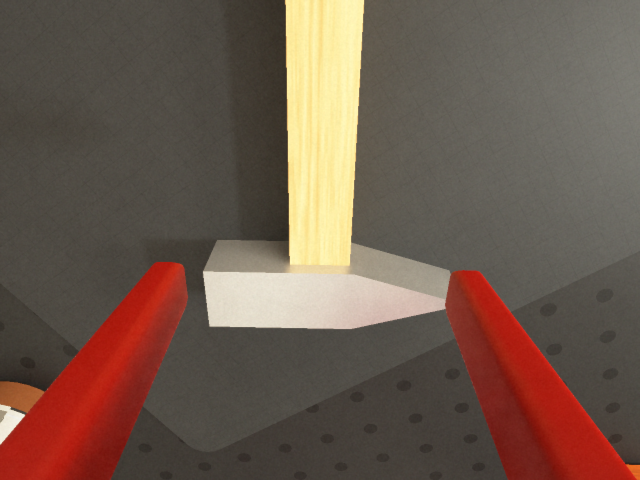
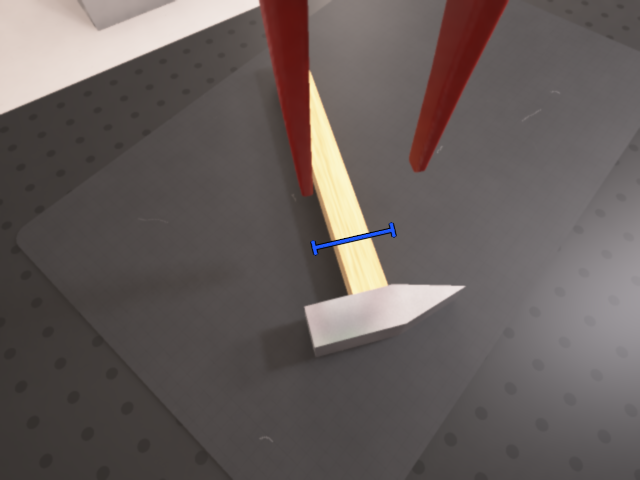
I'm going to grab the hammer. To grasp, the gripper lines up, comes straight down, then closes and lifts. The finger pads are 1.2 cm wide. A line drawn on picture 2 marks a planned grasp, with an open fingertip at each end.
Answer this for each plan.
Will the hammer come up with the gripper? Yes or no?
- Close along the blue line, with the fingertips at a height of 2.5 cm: No
